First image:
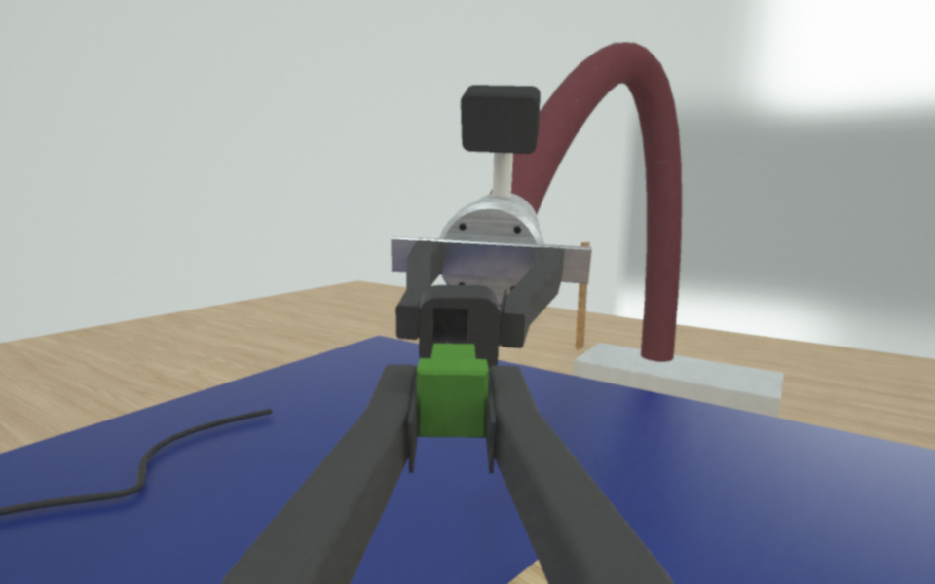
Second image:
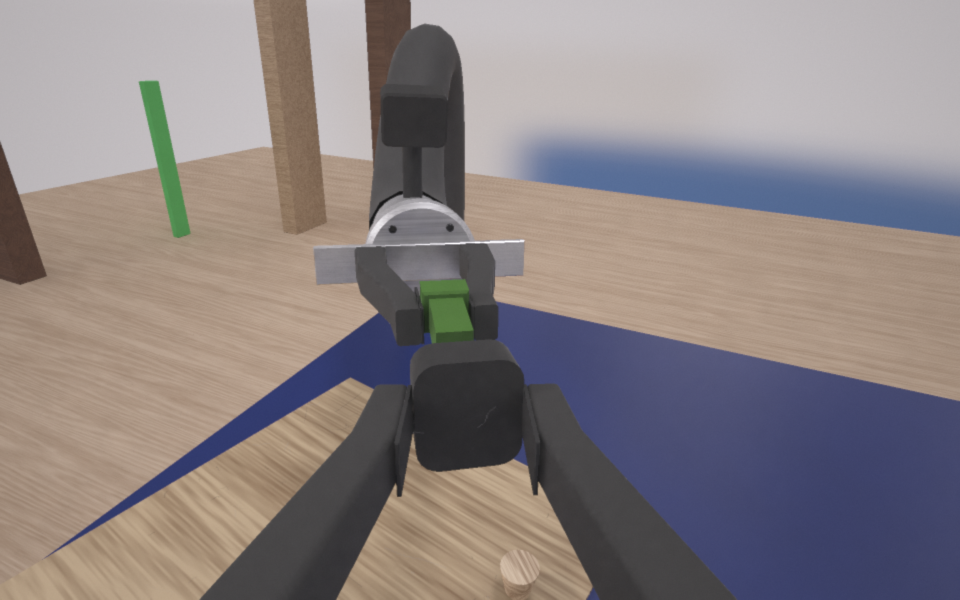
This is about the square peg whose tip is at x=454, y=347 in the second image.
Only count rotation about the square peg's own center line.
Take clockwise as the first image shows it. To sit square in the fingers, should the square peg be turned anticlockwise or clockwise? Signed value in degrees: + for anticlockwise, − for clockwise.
0.0
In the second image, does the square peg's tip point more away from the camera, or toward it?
Toward
